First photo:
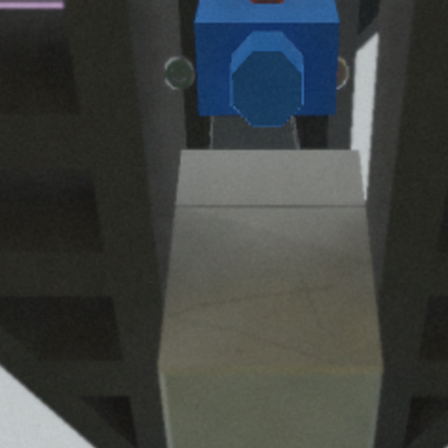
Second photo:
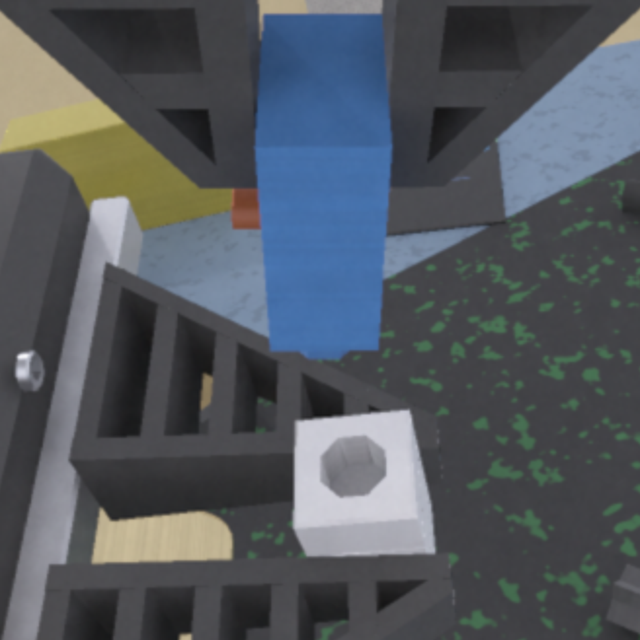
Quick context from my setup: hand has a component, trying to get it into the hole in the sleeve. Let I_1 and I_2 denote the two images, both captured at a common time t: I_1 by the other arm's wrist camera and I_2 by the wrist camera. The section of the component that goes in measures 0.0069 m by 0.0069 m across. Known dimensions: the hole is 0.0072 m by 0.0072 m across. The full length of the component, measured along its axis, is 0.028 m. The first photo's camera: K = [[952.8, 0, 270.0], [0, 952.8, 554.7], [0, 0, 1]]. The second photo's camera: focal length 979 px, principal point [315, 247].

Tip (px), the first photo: [267, 89]
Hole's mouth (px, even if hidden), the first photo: [270, 225]
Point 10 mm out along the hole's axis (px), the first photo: [270, 156]
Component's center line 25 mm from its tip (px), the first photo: [267, 23]
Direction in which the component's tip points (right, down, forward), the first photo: [0.00, 0.67, -0.75]
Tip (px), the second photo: [323, 327]
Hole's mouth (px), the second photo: [352, 465]
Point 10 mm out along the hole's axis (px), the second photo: [336, 417]
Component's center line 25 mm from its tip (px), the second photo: [322, 111]
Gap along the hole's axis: 24 mm
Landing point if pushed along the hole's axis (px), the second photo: [365, 461]
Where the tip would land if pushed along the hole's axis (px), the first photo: [266, 241]
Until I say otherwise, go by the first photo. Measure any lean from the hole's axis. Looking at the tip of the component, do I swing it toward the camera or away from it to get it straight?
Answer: Away
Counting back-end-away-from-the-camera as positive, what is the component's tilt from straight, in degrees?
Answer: 10 degrees
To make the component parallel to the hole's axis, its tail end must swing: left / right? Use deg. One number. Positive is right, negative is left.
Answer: 0
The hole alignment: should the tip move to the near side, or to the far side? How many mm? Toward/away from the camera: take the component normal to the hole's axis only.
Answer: Near side, 1 mm
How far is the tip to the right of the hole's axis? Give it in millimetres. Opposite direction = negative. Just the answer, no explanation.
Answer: 0
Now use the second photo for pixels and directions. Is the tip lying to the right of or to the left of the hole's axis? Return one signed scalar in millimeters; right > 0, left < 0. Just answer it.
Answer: 1
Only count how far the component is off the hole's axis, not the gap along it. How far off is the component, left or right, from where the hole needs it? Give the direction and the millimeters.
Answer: 1 mm right
